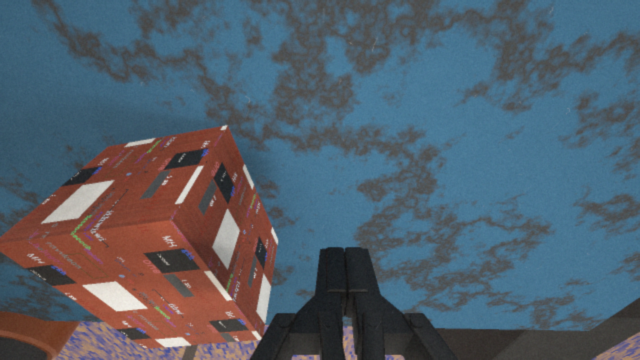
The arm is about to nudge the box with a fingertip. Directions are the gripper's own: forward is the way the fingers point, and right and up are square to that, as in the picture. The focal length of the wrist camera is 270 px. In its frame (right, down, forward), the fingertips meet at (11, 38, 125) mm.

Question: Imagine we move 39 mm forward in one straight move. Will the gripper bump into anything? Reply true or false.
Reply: false

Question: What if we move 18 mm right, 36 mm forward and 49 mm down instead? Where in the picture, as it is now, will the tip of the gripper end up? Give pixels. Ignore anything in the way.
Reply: (363, 259)

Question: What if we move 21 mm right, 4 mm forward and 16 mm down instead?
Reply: (382, 273)

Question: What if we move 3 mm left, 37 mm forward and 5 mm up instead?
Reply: (333, 199)

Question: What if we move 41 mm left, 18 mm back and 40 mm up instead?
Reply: (223, 235)
